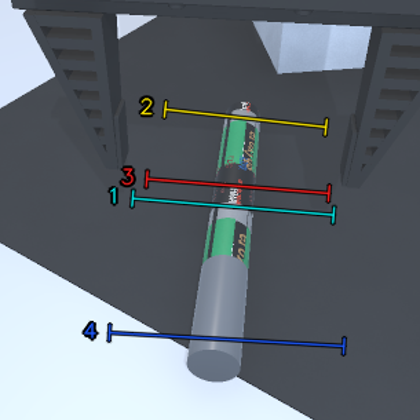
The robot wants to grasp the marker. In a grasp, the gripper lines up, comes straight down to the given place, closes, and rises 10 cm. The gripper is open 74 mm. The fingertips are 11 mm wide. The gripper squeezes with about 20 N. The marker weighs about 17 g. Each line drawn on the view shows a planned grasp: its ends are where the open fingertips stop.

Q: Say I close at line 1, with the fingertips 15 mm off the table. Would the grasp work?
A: No.
